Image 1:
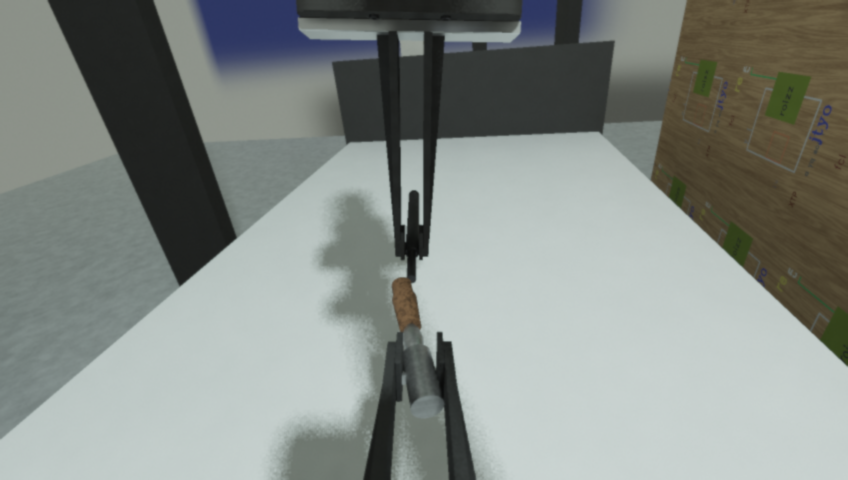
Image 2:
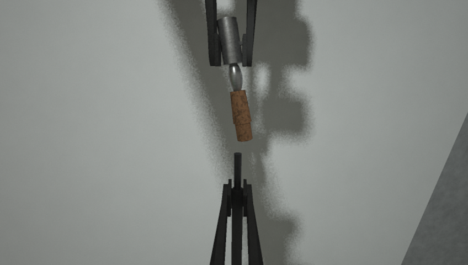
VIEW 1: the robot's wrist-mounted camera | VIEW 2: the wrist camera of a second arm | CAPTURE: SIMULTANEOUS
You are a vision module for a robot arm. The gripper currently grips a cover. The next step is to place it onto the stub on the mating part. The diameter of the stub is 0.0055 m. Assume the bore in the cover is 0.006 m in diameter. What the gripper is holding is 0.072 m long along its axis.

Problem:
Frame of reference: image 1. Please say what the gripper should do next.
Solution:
Swing the cover's rear end 9° to the left, pivoting on its leading end. Shift the cover 5.0 mm to the right and 4.7 mm further from the camera. Then guide it straight on.
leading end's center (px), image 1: (401, 284)
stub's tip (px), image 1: (411, 279)
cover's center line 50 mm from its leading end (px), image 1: (417, 358)
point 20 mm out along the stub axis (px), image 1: (410, 303)
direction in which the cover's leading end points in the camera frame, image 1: [-0.19, -0.50, 0.84]
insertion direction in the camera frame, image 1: [-0.03, -0.50, 0.86]
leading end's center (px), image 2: (245, 139)
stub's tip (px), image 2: (237, 153)
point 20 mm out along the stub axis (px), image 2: (238, 125)
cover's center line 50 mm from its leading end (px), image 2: (232, 60)
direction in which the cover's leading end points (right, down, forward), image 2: [0.15, 0.96, 0.23]
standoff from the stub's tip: 11.5 mm
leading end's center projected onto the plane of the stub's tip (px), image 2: (244, 156)
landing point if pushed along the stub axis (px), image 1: (402, 271)
